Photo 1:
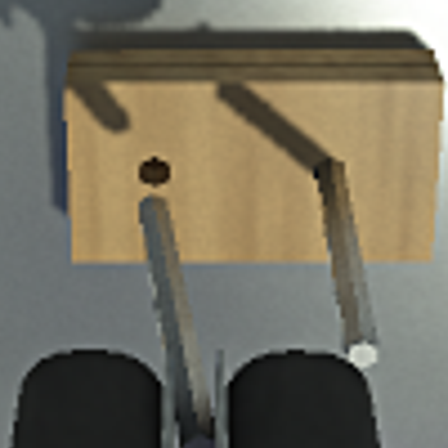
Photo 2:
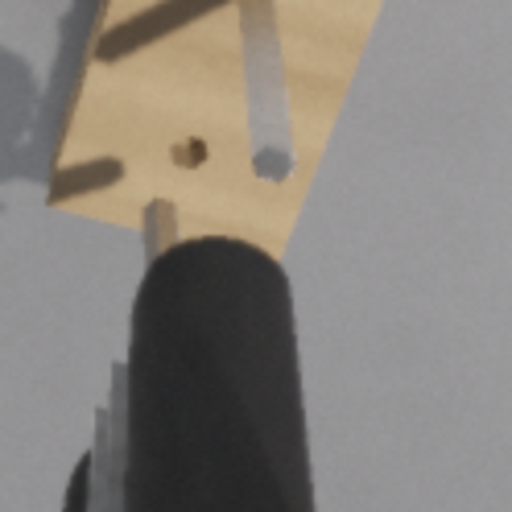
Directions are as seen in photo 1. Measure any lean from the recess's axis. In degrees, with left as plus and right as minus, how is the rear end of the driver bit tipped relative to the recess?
-8°
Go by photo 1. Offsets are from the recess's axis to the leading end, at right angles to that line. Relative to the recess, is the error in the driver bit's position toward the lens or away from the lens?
Toward the lens
